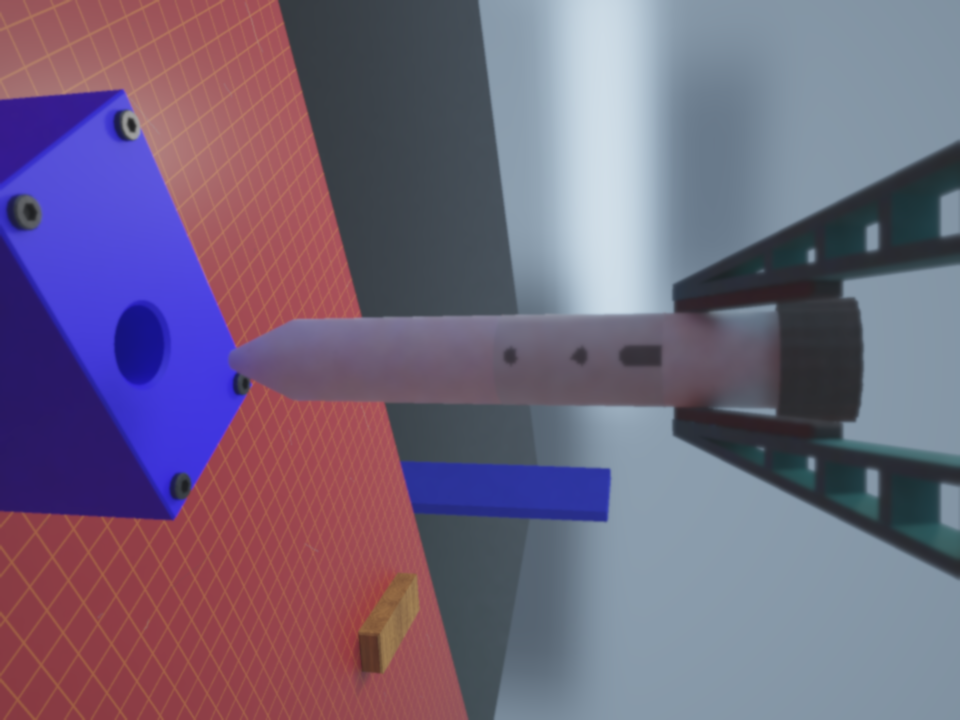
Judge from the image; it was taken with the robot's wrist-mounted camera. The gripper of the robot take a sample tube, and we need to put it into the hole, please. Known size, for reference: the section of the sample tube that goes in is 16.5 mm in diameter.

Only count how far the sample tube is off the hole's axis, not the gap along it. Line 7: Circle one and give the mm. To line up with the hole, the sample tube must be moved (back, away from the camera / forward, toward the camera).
Forward, toward the camera, 2.1 mm

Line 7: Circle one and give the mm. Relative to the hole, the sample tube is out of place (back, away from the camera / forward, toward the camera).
Back, away from the camera, 2.1 mm

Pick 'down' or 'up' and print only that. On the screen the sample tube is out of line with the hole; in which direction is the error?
down

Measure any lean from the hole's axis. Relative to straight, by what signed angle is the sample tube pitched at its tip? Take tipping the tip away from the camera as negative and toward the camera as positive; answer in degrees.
-4°
